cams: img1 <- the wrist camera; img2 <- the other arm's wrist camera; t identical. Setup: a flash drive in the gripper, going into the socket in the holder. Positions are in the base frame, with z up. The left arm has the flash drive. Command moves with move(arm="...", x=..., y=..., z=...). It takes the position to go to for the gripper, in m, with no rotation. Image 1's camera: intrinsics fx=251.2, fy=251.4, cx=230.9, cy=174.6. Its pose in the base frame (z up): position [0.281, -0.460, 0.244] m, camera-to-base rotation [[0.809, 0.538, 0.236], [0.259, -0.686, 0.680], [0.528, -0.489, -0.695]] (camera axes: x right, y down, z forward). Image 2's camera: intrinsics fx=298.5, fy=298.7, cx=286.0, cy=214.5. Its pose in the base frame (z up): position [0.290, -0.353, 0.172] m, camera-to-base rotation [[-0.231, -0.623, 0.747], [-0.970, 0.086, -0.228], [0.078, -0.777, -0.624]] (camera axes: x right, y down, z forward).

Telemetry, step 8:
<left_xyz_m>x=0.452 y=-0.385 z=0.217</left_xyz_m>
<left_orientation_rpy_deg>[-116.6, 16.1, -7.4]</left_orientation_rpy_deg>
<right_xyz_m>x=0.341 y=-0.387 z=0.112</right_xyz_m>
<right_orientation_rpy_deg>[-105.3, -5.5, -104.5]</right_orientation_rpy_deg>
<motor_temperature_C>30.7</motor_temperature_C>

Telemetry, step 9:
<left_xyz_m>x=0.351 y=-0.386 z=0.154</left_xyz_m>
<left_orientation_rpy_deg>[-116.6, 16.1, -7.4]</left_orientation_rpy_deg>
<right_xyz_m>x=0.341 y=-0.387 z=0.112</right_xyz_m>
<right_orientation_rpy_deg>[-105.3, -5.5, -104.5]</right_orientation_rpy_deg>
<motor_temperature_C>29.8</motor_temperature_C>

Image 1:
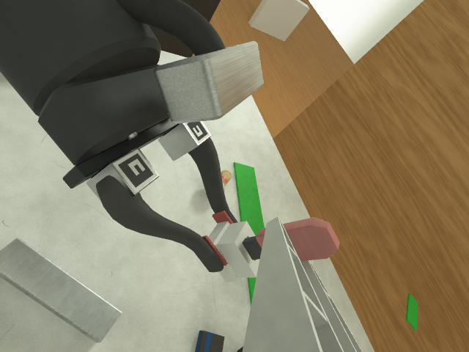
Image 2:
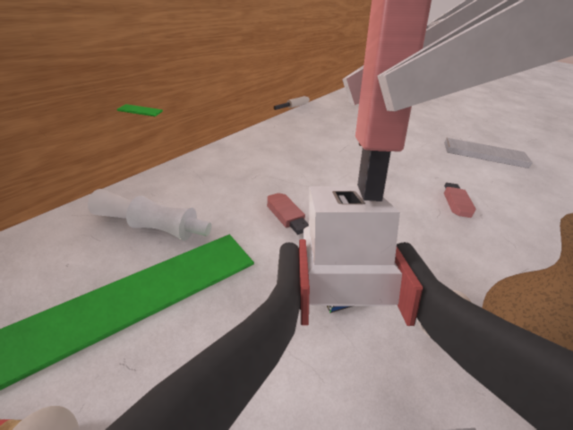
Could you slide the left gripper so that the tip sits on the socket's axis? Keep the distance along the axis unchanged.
move(arm="left", x=0.355, y=-0.383, z=0.152)

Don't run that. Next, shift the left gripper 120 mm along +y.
move(arm="left", x=0.351, y=-0.266, z=0.154)
